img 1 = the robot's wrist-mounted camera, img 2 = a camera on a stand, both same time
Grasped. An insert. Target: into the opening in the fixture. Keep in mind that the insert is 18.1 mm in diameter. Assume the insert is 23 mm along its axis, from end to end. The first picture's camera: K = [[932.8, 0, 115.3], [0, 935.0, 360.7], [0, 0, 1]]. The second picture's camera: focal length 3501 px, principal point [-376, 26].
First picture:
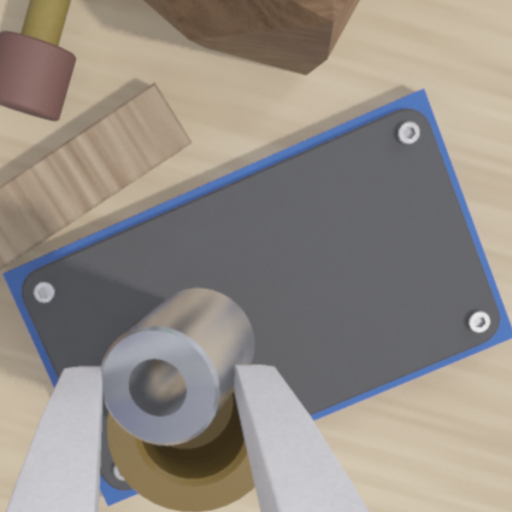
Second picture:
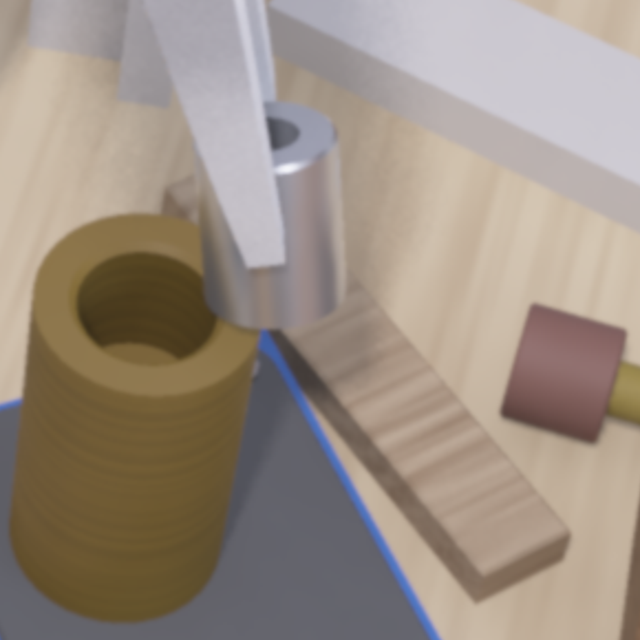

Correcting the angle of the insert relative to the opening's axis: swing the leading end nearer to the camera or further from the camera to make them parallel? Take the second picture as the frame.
Further
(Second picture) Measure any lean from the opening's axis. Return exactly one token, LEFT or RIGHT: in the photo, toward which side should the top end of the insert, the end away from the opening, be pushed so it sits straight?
RIGHT
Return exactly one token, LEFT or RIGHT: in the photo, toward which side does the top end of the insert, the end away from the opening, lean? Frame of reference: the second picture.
LEFT
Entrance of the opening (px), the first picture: [193, 429]
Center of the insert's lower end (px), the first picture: [200, 341]
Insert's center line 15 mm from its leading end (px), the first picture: [174, 369]
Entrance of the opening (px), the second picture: [147, 302]
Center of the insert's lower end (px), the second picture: [275, 291]
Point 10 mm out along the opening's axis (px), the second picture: [154, 255]
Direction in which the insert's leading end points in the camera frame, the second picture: [0.14, 0.88, 0.45]
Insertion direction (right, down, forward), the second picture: [0.02, 0.67, 0.74]
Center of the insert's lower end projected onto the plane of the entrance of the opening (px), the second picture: [270, 313]
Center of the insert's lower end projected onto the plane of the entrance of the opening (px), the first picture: [198, 337]
